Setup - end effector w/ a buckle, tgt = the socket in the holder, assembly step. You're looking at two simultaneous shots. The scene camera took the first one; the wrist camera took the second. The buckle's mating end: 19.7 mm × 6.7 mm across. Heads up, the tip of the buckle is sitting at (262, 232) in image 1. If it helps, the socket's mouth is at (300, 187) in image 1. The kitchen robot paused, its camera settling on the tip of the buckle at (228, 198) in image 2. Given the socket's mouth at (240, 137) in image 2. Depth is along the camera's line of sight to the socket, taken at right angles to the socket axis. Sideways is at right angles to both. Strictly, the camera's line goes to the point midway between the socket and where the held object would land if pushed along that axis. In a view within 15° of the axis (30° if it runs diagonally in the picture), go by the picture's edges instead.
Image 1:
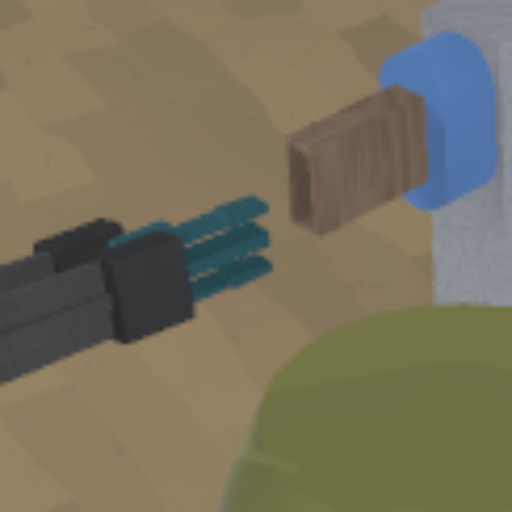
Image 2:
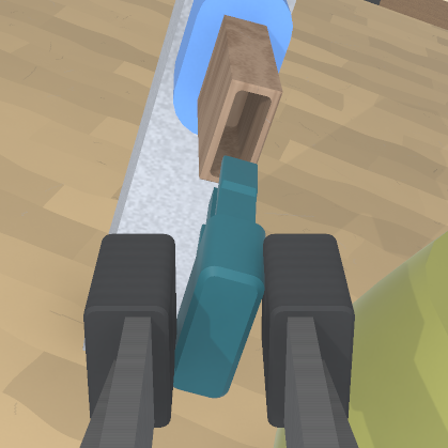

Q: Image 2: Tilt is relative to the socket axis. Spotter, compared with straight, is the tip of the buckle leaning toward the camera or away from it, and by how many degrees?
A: Away from the camera, 3°
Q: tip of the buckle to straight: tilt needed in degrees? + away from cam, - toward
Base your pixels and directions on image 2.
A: -3°
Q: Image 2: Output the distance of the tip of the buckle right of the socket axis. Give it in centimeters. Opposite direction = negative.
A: -0.4
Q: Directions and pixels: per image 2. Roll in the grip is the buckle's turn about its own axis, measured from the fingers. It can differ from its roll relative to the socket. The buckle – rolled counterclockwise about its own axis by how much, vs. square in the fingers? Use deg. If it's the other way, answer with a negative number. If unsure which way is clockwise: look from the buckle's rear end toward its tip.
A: -15
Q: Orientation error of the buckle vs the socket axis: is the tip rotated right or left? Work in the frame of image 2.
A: Right
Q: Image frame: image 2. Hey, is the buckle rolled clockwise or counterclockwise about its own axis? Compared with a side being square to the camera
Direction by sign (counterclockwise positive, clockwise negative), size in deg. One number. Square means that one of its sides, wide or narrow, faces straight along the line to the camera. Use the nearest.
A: -10
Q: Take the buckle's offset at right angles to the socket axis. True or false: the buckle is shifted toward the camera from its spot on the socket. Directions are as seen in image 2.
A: False
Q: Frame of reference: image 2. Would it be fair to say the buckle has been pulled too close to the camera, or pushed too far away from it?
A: pushed
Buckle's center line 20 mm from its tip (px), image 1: (192, 261)
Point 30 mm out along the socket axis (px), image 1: (203, 236)
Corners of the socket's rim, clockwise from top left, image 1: (288, 145), (308, 155), (313, 230), (293, 219)
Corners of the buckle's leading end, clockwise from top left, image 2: (223, 154), (258, 164), (232, 240), (199, 231)
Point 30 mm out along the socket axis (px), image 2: (250, 223)
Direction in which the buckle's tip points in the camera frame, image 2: [0.06, -0.38, 0.92]
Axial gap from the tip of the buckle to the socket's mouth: 1.2 cm
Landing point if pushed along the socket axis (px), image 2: (225, 167)
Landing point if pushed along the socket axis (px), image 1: (300, 213)
